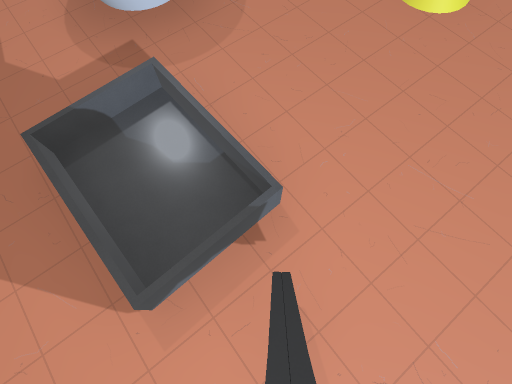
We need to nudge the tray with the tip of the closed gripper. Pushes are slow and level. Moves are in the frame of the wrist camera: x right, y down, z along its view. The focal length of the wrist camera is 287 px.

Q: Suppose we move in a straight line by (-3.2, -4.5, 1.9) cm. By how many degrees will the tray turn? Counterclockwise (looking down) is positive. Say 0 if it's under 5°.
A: 10
